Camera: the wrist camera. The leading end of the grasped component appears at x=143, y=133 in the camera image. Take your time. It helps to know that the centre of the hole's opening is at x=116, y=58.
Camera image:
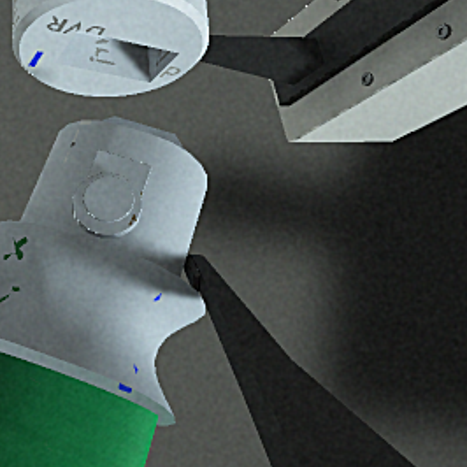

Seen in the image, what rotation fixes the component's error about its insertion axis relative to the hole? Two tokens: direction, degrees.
clockwise 24
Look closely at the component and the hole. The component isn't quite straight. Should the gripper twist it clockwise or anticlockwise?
clockwise
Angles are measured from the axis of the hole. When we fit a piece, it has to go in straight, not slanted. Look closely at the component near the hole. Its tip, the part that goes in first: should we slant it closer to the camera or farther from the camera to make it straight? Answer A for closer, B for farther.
A
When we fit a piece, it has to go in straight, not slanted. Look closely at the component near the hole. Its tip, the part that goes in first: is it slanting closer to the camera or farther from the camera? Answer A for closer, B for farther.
B
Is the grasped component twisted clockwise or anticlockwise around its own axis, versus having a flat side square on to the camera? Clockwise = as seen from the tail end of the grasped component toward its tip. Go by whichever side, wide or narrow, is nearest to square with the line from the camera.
Anticlockwise
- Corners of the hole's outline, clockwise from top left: x=78, y=30, x=179, y=53, x=150, y=82, x=54, y=63
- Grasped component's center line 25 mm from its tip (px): x=114, y=212
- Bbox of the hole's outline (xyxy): [54, 30, 179, 82]
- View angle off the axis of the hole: 58°
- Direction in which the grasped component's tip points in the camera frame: [0.33, -0.83, 0.45]
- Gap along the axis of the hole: 23.8 mm
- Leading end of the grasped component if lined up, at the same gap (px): x=119, y=134
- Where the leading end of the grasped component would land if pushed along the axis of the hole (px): x=138, y=57
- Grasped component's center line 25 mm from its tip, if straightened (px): x=148, y=222
